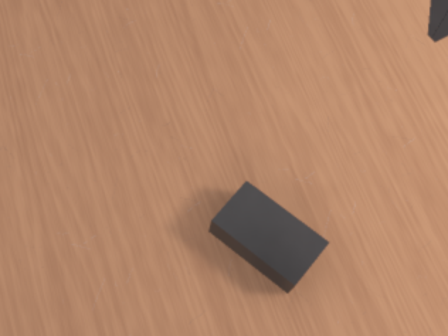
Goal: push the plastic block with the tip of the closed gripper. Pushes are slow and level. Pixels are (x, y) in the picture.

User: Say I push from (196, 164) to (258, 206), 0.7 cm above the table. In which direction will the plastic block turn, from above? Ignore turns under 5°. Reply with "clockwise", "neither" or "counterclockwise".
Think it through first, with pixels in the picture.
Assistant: In the picture, it goes mostly right.
The center of mass is at (267, 236).
The push's line passes above the center of mass.
Pushing right, above the center of mass, turns it clockwise.
Answer: clockwise
